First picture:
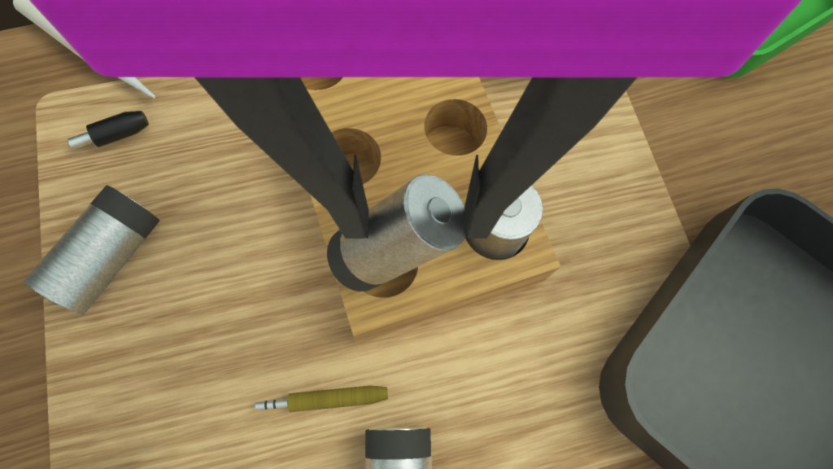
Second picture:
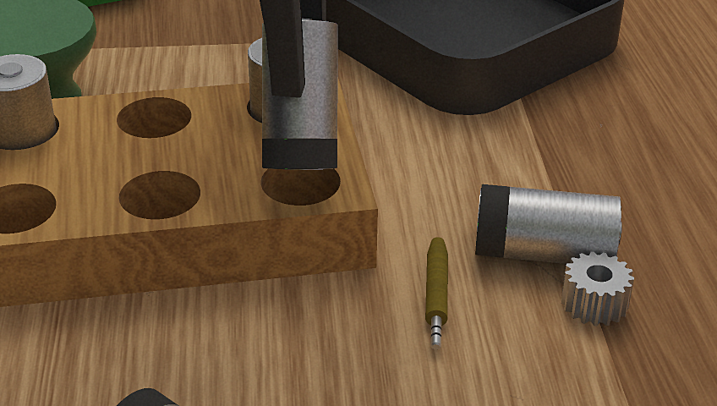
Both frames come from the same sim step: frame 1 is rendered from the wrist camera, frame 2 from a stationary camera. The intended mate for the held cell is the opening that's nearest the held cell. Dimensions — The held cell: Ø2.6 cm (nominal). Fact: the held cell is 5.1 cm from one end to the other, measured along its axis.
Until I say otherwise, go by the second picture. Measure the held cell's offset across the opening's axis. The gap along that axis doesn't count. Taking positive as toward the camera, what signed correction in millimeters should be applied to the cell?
-10.5 mm
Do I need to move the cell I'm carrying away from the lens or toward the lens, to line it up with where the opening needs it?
I need to move it away from the lens.
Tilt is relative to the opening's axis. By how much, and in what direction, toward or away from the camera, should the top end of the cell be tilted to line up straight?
34° toward the camera
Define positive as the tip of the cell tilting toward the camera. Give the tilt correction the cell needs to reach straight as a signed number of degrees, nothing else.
-34
